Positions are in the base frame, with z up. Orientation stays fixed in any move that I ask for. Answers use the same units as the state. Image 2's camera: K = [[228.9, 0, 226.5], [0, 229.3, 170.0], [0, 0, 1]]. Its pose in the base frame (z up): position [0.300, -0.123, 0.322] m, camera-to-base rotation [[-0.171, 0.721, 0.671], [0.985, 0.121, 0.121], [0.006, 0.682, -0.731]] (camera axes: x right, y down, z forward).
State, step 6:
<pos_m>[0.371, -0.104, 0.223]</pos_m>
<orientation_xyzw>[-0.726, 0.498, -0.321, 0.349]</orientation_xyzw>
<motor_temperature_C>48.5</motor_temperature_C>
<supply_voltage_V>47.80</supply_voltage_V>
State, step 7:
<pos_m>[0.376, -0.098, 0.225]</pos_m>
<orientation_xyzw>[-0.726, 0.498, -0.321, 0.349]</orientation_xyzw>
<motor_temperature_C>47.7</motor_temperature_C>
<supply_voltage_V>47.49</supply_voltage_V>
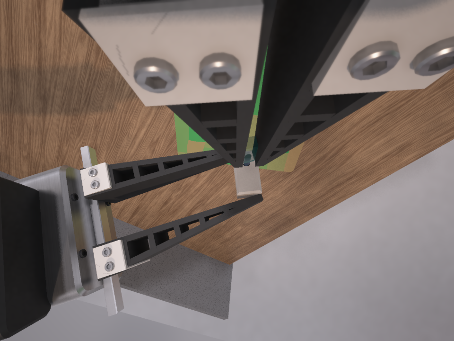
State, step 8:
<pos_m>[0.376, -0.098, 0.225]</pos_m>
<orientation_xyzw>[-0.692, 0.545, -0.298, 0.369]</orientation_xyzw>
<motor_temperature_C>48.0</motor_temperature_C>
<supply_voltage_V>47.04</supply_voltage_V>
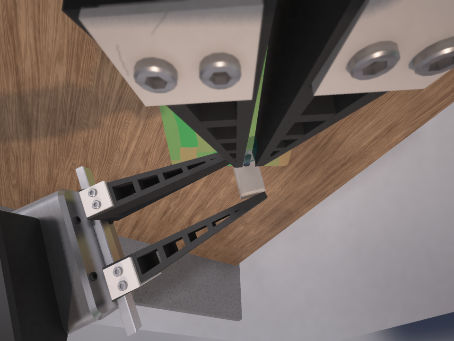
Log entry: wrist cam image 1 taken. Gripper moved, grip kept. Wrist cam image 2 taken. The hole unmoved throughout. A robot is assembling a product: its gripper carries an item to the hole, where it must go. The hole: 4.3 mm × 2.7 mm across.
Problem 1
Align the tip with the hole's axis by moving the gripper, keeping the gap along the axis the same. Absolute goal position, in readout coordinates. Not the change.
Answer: [0.376, -0.098, 0.225]
